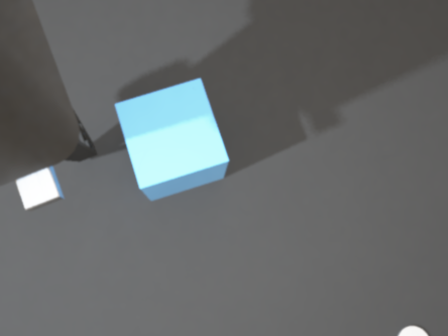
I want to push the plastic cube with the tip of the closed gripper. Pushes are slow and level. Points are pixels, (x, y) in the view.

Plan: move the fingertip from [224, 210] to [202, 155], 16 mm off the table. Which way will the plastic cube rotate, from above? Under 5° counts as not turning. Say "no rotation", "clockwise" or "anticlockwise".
anticlockwise
